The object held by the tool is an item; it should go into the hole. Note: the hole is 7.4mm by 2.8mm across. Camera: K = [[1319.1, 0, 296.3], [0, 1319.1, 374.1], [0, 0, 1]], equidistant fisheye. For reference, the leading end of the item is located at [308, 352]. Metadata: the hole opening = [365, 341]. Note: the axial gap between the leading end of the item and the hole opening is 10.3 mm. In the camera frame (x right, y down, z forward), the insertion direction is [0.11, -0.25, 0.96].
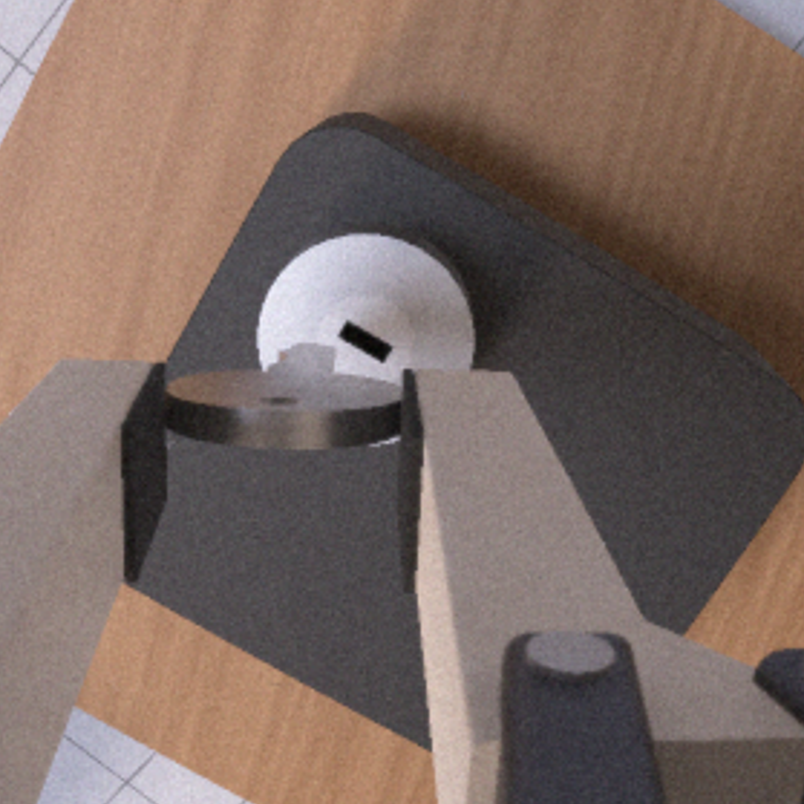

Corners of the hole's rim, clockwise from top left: [347, 319], [394, 346], [383, 363], [336, 336]
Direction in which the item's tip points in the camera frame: [0.07, -0.16, 0.99]
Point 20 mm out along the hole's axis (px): [355, 379]
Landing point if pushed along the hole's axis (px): [316, 334]

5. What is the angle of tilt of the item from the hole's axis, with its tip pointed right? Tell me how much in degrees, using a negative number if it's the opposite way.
-2

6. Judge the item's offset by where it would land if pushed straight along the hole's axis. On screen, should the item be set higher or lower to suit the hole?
lower

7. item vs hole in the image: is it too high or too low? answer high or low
high

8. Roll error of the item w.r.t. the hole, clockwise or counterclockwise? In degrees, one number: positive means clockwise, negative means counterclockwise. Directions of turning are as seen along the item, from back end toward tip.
-28

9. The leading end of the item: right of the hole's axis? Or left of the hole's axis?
Left

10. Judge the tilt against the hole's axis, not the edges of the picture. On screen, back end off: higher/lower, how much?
Higher, 6°

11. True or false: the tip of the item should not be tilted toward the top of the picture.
False
